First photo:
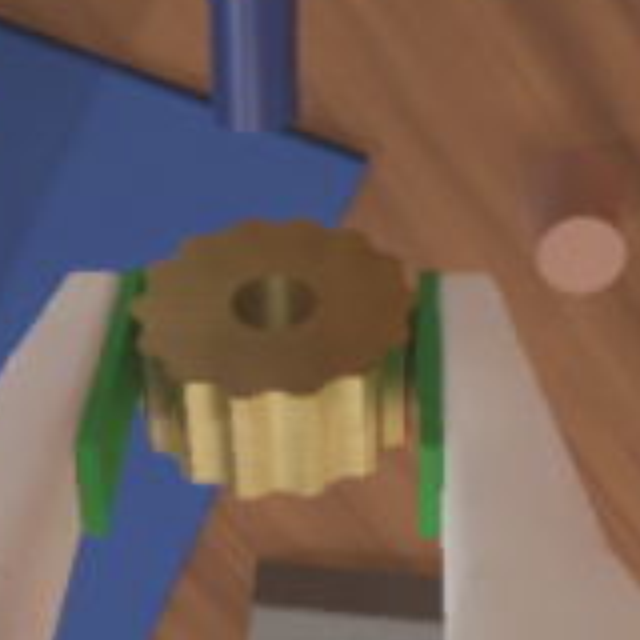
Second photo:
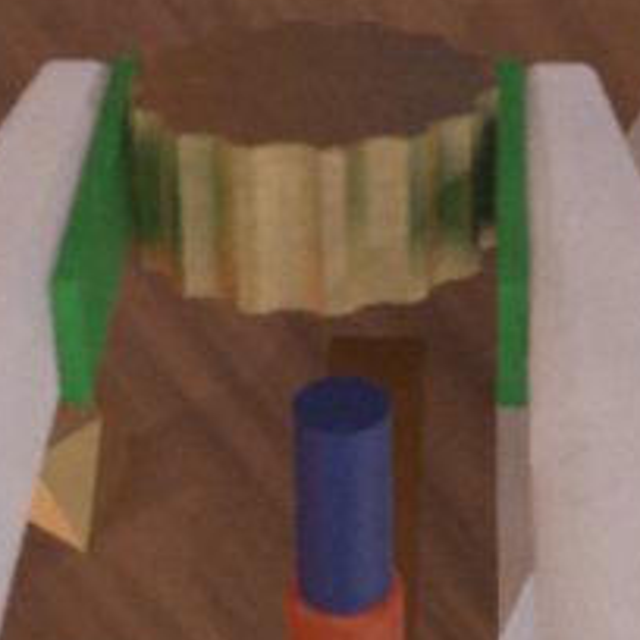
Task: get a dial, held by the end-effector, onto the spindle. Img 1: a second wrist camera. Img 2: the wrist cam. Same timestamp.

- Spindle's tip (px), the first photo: (255, 113)
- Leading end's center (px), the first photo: (274, 302)
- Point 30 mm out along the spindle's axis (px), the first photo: (263, 372)
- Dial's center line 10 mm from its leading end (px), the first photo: (278, 376)
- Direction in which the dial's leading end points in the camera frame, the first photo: [0.00, -0.79, -0.61]
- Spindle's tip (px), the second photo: (341, 404)
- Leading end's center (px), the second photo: (316, 234)
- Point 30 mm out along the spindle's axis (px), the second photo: (337, 92)
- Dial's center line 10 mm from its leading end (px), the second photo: (313, 117)
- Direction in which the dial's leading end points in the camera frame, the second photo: [0.00, 0.95, 0.33]
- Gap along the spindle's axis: 19.1 mm
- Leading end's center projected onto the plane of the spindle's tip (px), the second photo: (320, 430)
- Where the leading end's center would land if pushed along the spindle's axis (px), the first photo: (269, 130)
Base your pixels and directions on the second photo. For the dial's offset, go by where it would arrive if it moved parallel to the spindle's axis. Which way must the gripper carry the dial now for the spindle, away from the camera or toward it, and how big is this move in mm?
Away from the camera, 3.4 mm.
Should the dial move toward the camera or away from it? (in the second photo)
away
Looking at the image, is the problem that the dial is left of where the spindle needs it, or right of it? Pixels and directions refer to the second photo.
It's left of it.
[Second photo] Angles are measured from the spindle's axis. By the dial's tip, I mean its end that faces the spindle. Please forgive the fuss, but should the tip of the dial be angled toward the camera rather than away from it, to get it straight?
No
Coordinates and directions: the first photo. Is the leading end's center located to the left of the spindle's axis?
No
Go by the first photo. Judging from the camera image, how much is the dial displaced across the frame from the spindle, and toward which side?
1.3 mm toward the right
